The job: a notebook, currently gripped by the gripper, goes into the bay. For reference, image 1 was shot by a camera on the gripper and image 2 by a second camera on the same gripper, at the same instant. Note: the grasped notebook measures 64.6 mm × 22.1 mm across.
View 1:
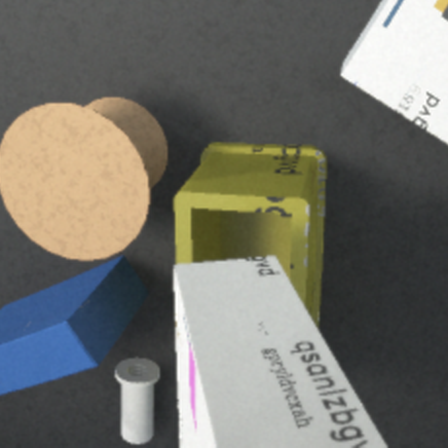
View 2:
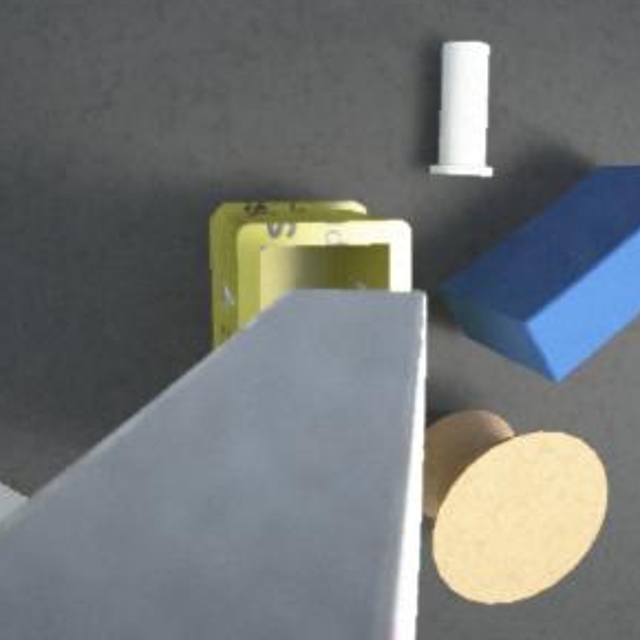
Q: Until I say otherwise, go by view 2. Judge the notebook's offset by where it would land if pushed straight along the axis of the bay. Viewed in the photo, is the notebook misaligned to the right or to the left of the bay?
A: Left

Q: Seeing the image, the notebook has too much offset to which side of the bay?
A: The left

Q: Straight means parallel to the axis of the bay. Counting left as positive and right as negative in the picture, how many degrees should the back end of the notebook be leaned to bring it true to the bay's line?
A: -22°

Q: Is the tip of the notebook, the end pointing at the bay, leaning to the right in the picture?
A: Yes

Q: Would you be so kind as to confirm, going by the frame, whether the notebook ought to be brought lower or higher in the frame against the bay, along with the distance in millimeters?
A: Higher, 2.0 mm

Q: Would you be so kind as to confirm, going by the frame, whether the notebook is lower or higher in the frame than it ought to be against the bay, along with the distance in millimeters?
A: Lower, 2.0 mm
